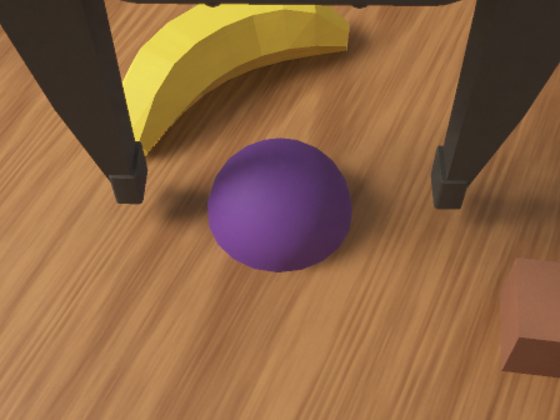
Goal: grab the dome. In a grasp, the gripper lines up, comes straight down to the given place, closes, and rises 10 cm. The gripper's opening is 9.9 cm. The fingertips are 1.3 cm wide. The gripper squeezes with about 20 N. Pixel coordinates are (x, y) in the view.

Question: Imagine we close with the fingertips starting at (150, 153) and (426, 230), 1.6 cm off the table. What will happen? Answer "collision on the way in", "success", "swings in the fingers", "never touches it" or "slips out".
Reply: slips out
